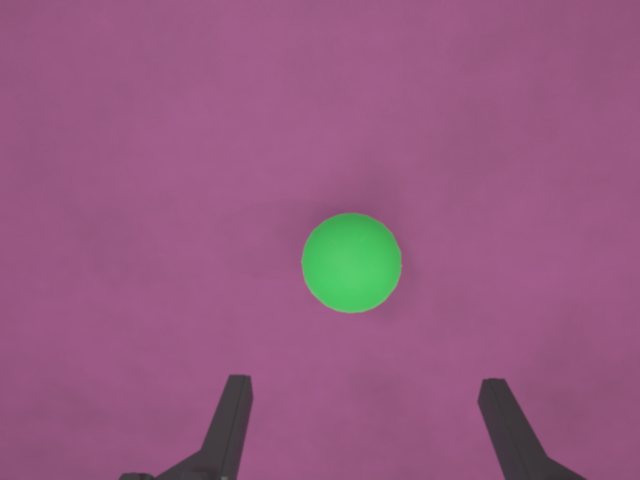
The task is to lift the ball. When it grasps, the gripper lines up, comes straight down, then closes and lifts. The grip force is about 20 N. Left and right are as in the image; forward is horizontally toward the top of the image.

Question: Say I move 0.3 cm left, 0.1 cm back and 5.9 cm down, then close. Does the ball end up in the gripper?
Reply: Yes
